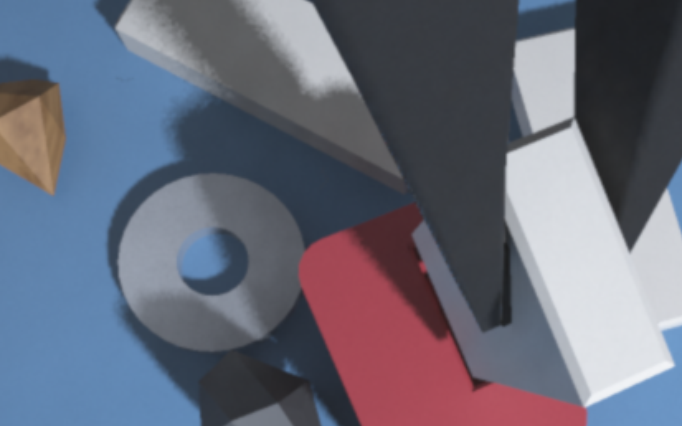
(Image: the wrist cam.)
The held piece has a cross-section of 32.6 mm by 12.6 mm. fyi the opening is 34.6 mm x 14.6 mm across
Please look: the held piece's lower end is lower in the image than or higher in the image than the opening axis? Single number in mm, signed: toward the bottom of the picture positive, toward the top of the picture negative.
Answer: 0.4
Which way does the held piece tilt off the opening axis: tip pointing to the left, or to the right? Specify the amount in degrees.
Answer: Left, 4°
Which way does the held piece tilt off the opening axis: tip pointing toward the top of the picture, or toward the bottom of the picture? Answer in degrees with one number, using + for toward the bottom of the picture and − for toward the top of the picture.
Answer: -9
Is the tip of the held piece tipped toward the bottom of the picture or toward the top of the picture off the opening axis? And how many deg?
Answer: Up, 9°
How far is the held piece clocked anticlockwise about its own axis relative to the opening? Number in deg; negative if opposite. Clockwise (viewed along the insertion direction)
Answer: 1
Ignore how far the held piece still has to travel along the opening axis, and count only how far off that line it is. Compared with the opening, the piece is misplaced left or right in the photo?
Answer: Left
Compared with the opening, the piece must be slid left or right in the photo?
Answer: Right
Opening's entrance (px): [472, 303]
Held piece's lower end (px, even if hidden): [468, 294]
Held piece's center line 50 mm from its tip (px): [515, 281]
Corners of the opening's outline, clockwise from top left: [411, 246], [471, 222], [533, 361], [473, 386]
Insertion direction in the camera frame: [-0.11, 0.13, 0.99]
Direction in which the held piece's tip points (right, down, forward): [-0.18, -0.04, 0.98]
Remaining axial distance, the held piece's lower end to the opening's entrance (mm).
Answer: Hard to tell when looking along the axis: roughly 0 to 21 mm. A side view would settle it.
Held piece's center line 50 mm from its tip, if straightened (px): [493, 229]
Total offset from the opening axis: 1.7 mm
